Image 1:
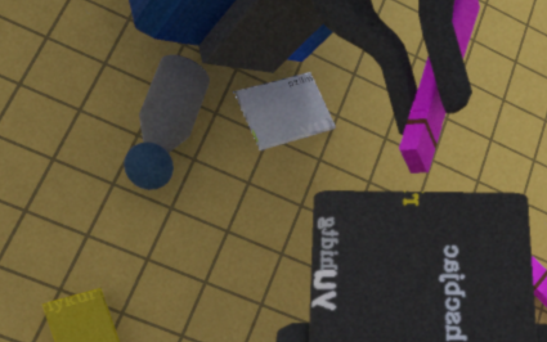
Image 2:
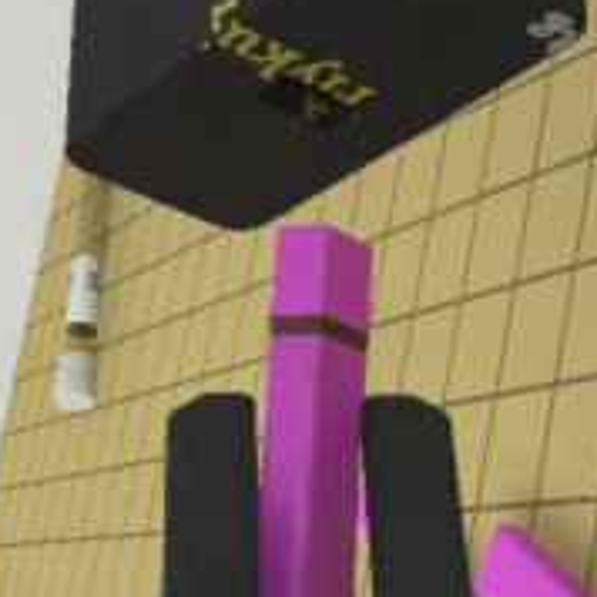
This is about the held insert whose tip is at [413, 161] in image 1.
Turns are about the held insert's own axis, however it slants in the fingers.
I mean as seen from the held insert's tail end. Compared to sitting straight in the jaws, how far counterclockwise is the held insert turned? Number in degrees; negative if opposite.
31
